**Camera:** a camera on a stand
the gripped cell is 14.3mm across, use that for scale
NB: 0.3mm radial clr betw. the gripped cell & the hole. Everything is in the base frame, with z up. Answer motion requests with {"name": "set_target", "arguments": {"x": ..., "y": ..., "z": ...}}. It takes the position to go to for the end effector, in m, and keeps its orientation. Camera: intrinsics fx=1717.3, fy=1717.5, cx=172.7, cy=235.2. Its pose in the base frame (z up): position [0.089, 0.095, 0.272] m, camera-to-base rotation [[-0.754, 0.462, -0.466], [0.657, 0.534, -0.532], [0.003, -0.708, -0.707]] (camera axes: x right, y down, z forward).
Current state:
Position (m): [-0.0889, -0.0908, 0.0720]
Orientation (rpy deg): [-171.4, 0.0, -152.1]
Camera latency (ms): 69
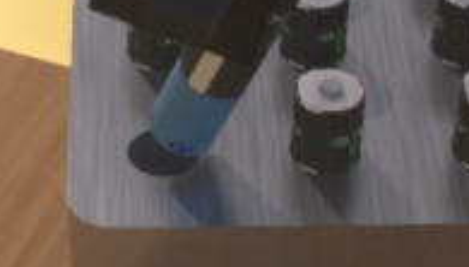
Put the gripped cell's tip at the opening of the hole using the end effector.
{"name": "set_target", "arguments": {"x": -0.0861, "y": -0.0931, "z": 0.0657}}
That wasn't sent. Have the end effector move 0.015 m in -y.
{"name": "set_target", "arguments": {"x": -0.0889, "y": -0.1058, "z": 0.0720}}
